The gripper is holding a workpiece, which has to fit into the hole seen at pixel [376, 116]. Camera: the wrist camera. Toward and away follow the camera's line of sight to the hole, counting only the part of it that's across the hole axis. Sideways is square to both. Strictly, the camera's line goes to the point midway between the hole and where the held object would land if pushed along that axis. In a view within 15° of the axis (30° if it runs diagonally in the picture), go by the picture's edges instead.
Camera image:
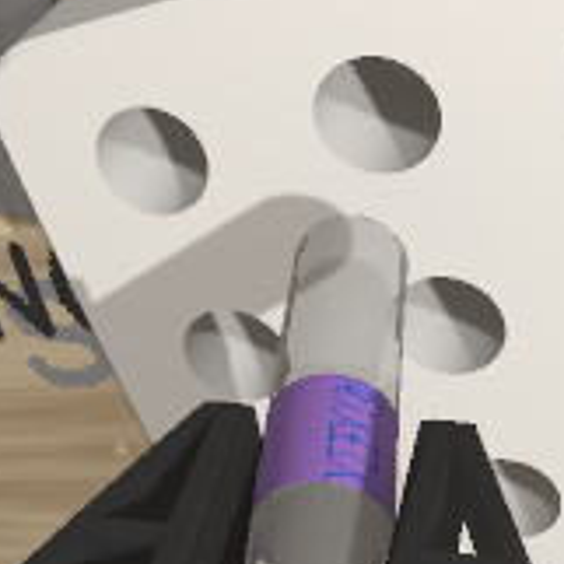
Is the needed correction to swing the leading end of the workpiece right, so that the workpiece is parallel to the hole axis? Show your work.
Leading end at (351, 258)
30 mm back along its center line: (325, 490)
If it were straight, that would be at (252, 487)
The difference has a component of 67.9 px right
At about 13.59 px/mm, that's 67.9 / 13.59 = 5.0 mm
Its tail end leans asin(5.0 / 30) = 10° that way, so its leading end points left
So: Yes
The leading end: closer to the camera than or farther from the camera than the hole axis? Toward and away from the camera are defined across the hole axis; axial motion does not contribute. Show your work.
Leading end at (351, 258), hole at (376, 116)
Gap along the axis ≈ 9.3 mm
Pushed straight in, it lands at (376, 204)
Its miss has a component of 79.5 px farther from the camera
Scale that way ≈ 9.06 px/mm
Offset = 79.5 / 9.06 = 8.8 mm
So: Farther
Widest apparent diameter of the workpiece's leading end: 101 px
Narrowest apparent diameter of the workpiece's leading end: 84 px
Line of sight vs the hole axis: 31°
